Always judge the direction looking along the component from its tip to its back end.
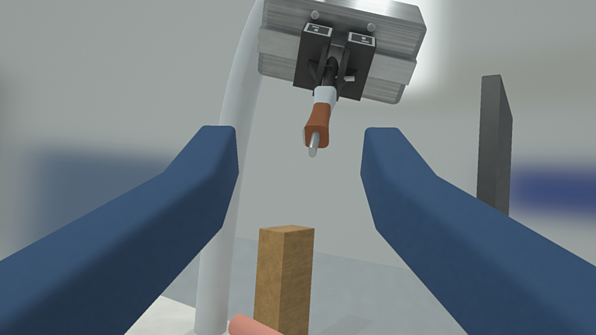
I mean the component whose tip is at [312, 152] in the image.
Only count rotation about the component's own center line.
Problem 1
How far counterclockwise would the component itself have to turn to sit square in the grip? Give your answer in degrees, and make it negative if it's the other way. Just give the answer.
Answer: -12
